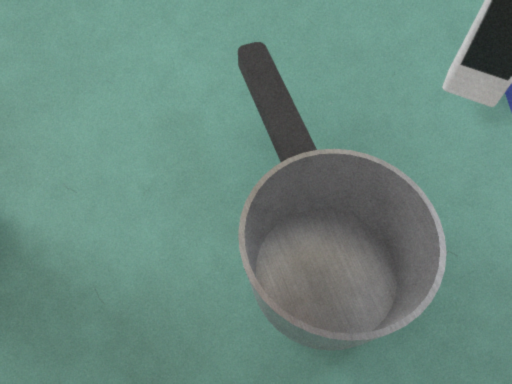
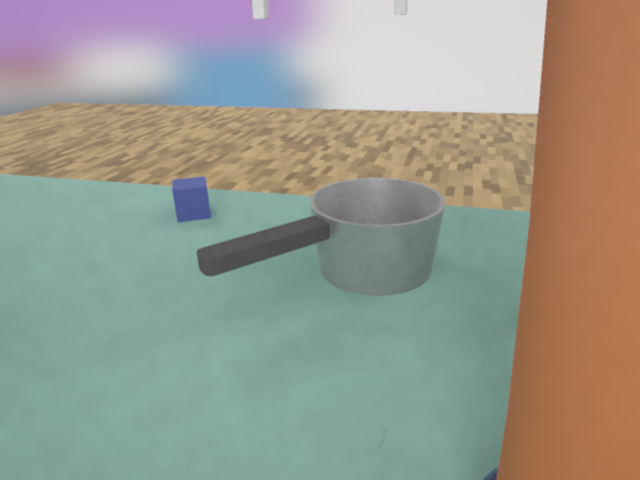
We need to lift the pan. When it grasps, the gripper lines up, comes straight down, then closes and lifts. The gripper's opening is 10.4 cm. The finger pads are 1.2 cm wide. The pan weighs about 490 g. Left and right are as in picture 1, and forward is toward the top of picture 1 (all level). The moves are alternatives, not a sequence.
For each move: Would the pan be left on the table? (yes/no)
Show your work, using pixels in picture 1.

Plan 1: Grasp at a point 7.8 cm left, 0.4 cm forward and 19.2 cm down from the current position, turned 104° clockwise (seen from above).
Open fingertips: (209, 173) and (324, 259)
Their height above the table: 2.4 cm
Way in: clear.
The fingers overlap it by 4.4 cm from their tips.
Width at the pads: 0.6 cm
Once gripped, the pads press on it head-on.
Weight: about 490 g
Center of mass: (326, 249), 5.0 cm horizontally from the middle of where it's gripped
The pads can hold that.
Answer: no

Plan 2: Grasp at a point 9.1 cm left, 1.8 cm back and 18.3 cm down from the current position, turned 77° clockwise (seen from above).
Open fingertips: (168, 221) and (322, 254)
Their height above the table: 3.3 cm
Way in: clear.
The fingers overlap it by 3.5 cm from their tips.
Width at the pads: 0.7 cm
Once gripped, the pads press on it about 10° from head-on.
Weight: about 490 g
Center of mass: (326, 249), 5.3 cm horizontally from the middle of where it's gripped
The pads can hold that.
Answer: no

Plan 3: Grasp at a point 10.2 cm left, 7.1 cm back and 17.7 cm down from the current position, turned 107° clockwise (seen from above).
Open fingertips: (166, 259) and (291, 381)
Their height above the table: 3.9 cm
Way in: clear.
Between the pads: nothing. They close 1.0 cm to the side of it.
Answer: yes

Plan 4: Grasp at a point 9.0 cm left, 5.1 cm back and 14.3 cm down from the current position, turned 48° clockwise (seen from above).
Open fingertips: (150, 289) and (333, 240)
Their height above the table: 7.3 cm
Way in: clear.
Between the pads: nothing. They close 0.5 cm short of it.
Answer: yes

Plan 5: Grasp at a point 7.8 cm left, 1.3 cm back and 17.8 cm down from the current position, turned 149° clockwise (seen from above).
Open fingertips: (257, 161) and (272, 307)
Their height above the table: 3.8 cm
Way in: a finger hits the pan at (263, 294).
Answer: yes

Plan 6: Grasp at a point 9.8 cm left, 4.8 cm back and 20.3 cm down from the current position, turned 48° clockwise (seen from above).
Open fingertips: (156, 312) and (308, 270)
Their height above the table: 1.3 cm
Way in: clear.
The fingers overlap it by 5.5 cm from their tips.
Width at the pads: 0.7 cm
Once gripped, the pads press on it head-on.
Weight: about 490 g
Center of mass: (326, 249), 5.5 cm horizontally from the middle of where it's gripped
The pads can hold that.
Answer: no
